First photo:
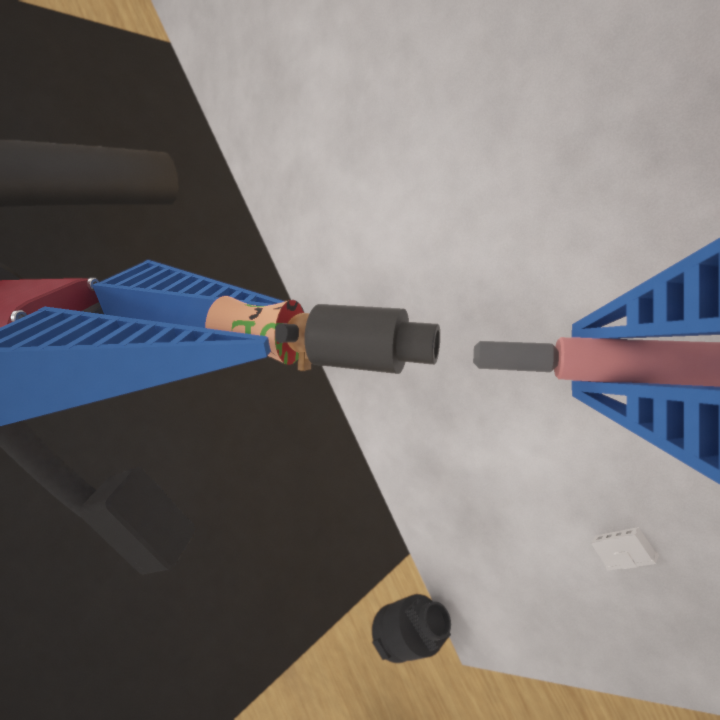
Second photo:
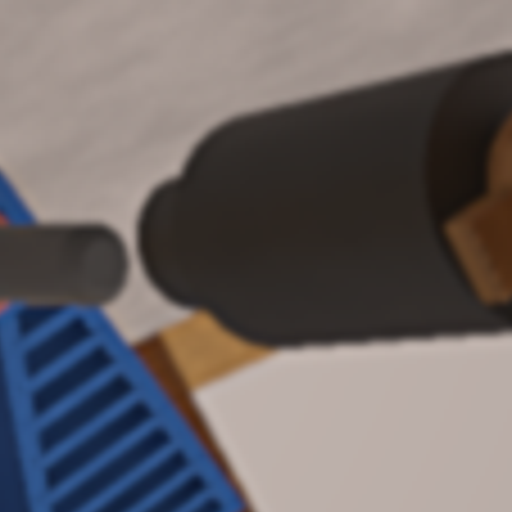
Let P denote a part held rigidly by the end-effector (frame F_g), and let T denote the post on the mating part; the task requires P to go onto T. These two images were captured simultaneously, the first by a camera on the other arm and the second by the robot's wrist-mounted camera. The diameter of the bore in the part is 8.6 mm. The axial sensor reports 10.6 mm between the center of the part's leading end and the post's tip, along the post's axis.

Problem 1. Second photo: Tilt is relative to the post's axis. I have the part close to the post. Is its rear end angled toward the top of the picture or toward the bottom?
Top
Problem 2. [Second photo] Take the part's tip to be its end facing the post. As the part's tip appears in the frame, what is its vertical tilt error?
Tip tilted down
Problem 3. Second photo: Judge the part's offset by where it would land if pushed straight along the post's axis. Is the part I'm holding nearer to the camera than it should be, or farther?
It's farther than it should be.
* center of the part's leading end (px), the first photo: (436, 344)
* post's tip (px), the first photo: (473, 354)
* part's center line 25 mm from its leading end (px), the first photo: (358, 337)
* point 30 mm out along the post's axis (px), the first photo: (372, 350)
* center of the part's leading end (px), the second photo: (191, 242)
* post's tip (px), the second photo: (104, 264)
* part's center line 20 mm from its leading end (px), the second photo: (349, 218)
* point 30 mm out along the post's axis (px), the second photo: (328, 266)
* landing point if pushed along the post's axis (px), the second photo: (120, 243)
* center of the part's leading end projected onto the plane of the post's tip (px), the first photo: (473, 345)
